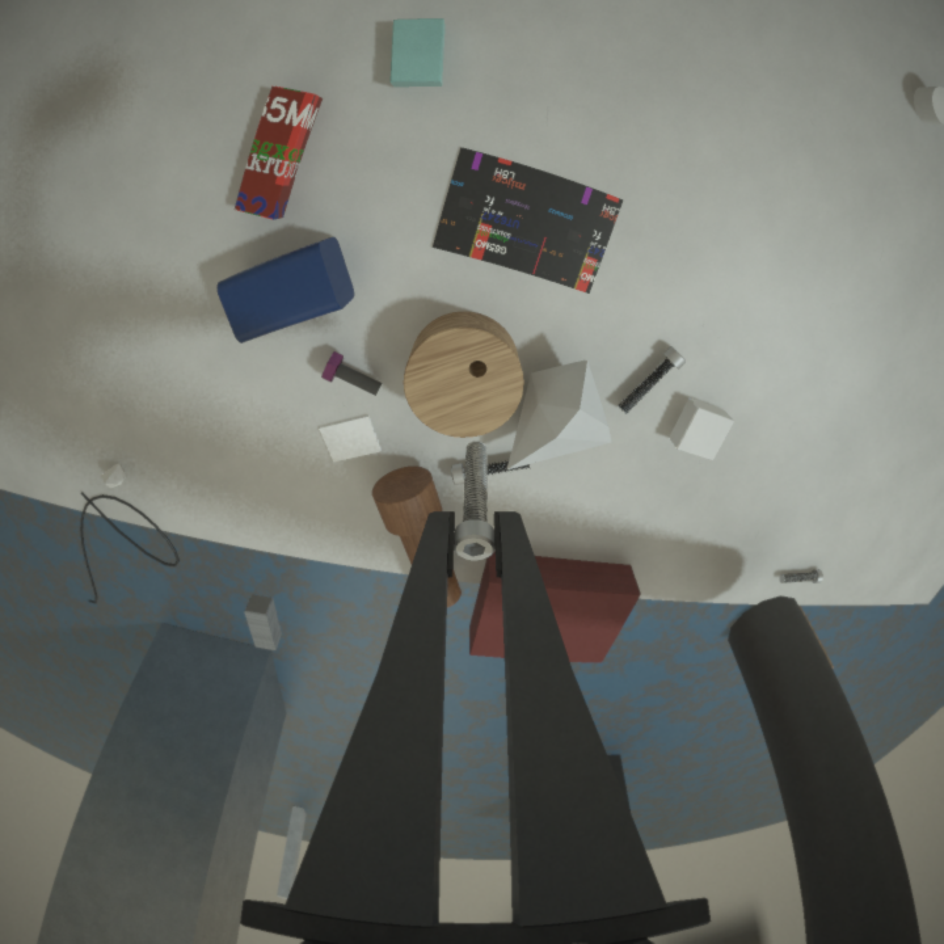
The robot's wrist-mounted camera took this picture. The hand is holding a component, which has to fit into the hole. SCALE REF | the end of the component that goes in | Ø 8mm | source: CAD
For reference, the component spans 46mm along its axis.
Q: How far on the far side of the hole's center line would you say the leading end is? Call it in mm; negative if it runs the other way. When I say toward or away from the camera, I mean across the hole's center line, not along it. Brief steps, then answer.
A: Leading end at (476, 448), hole at (477, 368)
Gap along the axis ≈ 64.4 mm
Pushed straight in, it lands at (475, 381)
Its miss has a component of 12.3 px further from the camera
Scale that way ≈ 1.93 px/mm
Offset = 12.3 / 1.93 = 6.4 mm
So: 6.4

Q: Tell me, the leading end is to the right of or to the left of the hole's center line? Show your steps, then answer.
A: Leading end at (476, 448), hole at (477, 368)
Gap along the axis ≈ 64.4 mm
Pushed straight in, it lands at (475, 381)
Its miss has a component of 2.7 px to the left
Scale that way ≈ 2.09 px/mm
Offset = 2.7 / 2.09 = 1.3 mm
So: Left

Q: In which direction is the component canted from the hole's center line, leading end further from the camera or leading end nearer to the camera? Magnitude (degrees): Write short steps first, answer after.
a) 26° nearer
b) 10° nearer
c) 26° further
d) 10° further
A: Leading end at (476, 448)
30 mm back along its center line: (475, 509)
If it were straight, that would be at (477, 496)
The difference has a component of 13.2 px further from the camera
At about 2.52 px/mm, that's 13.2 / 2.52 = 5.2 mm
Its tail end leans asin(5.2 / 30) = 10° that way, so its leading end points nearer to the camera
So: b

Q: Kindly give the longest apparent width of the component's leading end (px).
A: 21 px

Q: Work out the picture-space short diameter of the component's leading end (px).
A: 16 px

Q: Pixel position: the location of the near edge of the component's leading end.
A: (476, 440)

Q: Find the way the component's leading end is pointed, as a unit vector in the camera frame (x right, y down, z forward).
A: [0.02, -0.68, 0.73]
